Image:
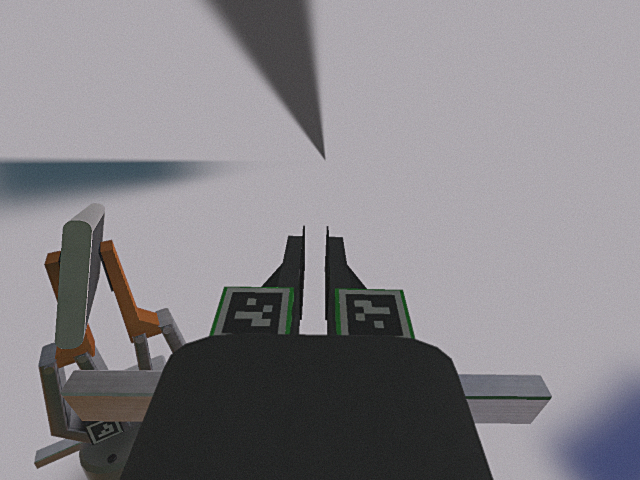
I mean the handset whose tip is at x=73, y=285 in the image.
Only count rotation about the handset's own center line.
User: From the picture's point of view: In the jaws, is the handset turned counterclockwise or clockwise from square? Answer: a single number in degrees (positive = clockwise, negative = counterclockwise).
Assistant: +18
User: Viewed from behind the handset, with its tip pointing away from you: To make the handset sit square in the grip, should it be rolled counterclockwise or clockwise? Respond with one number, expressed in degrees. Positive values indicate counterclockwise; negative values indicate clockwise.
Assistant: -18
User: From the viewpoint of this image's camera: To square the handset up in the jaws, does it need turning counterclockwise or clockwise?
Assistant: Counterclockwise
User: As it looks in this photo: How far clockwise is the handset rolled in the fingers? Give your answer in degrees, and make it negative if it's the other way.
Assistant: +18
